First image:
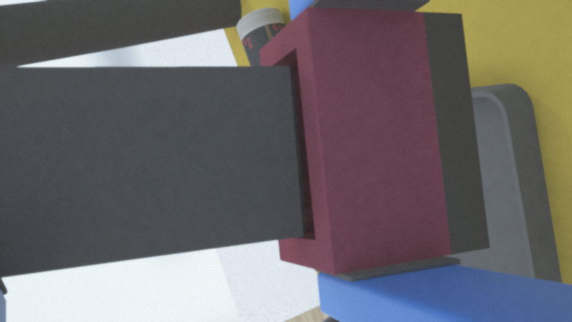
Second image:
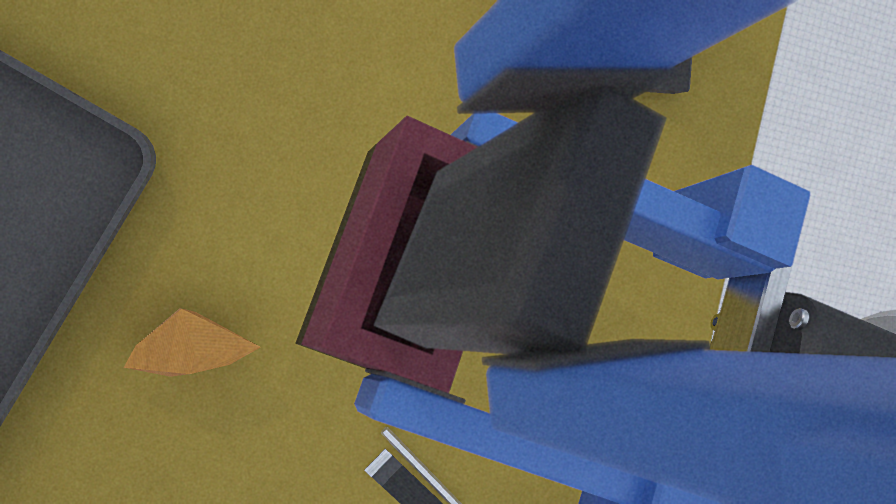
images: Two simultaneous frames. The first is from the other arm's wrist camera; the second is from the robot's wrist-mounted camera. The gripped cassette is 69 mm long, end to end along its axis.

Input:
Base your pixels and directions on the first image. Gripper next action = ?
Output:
Twist the gripped cassette 2.7° counterclockwise, as seen from its rear end. Then push it straight in.
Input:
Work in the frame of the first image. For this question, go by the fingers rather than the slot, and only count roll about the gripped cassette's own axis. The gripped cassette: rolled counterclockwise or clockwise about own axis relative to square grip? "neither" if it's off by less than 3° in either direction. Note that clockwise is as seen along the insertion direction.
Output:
Clockwise
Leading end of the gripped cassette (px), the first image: [291, 152]
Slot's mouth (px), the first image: [290, 147]
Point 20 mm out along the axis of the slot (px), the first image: [197, 153]
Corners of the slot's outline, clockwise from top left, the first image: [269, 67], [296, 47], [315, 240], [286, 236]
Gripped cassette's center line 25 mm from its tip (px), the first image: [172, 160]
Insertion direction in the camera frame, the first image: [0.93, -0.07, 0.37]
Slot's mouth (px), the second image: [428, 252]
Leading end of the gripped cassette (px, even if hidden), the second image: [429, 259]
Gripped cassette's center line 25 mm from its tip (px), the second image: [471, 247]
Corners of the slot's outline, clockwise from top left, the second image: [424, 152], [491, 182], [432, 355], [360, 328]
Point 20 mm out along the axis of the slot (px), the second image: [460, 243]
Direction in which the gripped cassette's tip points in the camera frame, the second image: [-0.31, 0.09, 0.95]
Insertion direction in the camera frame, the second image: [-0.31, 0.09, 0.95]
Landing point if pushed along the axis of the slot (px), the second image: [429, 259]
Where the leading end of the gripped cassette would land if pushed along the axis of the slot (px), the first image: [292, 152]
